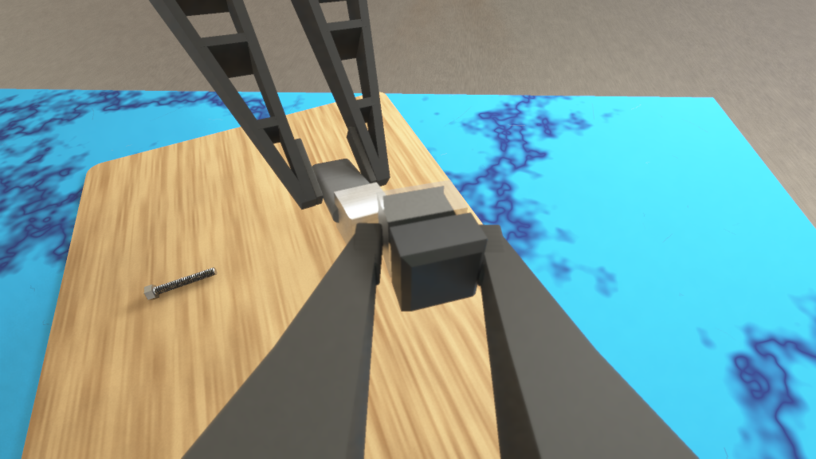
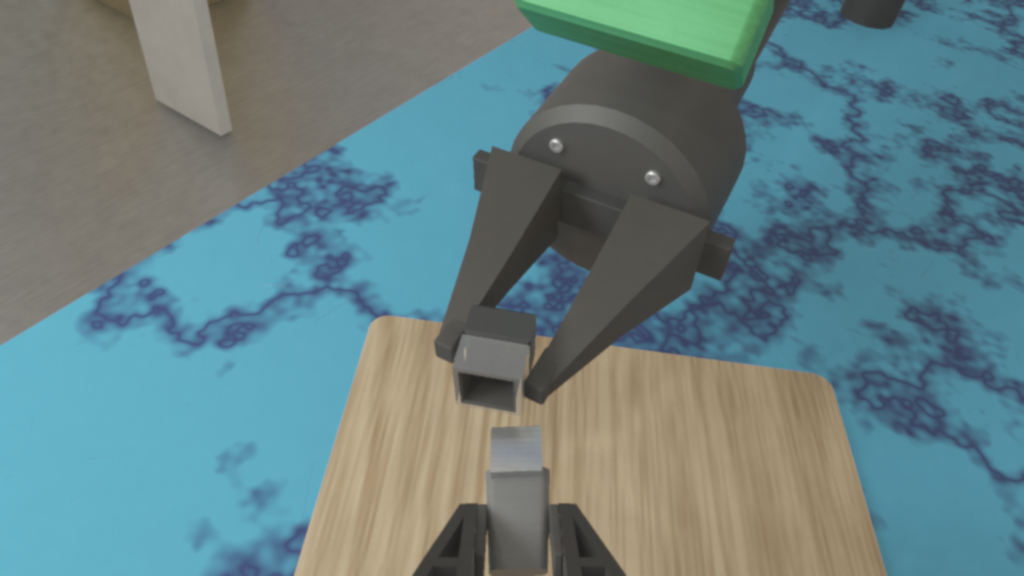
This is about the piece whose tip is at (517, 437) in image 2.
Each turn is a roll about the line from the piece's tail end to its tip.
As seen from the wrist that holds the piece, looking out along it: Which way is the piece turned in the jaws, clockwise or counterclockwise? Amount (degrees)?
Counterclockwise, 4 deg

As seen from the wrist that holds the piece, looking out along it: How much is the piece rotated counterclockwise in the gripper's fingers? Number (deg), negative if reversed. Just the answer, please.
4

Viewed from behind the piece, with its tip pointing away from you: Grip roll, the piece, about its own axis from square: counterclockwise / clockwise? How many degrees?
Counterclockwise, 4 deg
